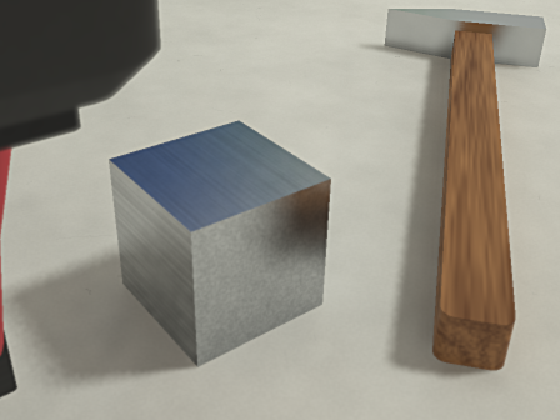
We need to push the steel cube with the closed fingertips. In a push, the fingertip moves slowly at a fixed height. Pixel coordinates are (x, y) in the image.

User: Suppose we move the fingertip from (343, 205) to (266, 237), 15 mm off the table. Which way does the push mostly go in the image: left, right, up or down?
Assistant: left

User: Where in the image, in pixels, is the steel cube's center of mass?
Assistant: (219, 234)

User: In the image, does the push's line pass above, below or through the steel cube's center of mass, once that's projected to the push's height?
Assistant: Through it

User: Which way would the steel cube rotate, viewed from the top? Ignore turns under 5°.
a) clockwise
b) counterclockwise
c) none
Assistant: c
